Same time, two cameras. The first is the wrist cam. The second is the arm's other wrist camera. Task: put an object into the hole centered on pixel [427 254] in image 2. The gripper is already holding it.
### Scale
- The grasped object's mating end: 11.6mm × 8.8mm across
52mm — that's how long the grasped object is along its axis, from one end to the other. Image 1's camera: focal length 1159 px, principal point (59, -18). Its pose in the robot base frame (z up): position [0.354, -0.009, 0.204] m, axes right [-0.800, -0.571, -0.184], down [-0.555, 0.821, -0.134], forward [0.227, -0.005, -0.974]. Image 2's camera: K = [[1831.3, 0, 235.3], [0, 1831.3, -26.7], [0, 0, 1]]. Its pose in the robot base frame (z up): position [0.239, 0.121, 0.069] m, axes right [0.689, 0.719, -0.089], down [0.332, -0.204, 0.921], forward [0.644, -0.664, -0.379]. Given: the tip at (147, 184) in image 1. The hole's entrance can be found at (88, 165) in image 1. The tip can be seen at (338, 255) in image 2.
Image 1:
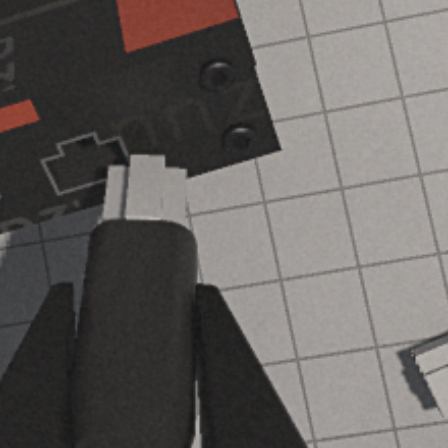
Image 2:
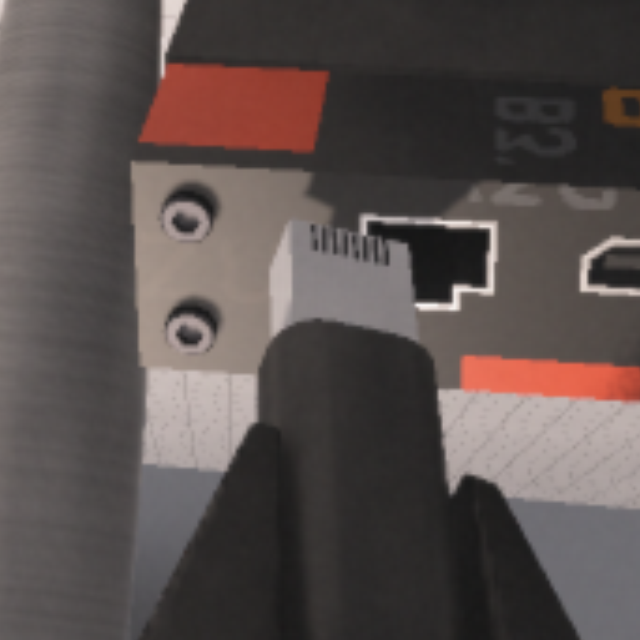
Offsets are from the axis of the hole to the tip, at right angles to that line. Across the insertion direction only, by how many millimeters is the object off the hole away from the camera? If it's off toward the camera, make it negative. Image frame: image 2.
-1.8 mm
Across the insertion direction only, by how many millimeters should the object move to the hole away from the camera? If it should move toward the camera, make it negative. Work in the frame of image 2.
+1.8 mm
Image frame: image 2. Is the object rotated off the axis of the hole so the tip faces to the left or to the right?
left
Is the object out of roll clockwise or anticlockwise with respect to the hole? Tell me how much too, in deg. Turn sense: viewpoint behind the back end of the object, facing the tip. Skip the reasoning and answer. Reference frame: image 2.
clockwise, 17.2°
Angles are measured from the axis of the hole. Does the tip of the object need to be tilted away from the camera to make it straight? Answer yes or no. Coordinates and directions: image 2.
yes
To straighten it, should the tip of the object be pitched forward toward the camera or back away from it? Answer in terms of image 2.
The tip should be pitched back away from the camera.
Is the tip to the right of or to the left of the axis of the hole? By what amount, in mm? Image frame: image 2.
left, 8.4 mm
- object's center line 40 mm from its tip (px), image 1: (133, 385)
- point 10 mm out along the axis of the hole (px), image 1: (93, 211)
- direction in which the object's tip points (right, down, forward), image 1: [0.11, -0.46, 0.88]
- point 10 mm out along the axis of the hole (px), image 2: (423, 313)
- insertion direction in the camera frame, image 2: [0.14, -0.41, 0.90]
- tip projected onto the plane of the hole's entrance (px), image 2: (342, 227)
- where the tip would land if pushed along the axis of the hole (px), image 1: (143, 161)
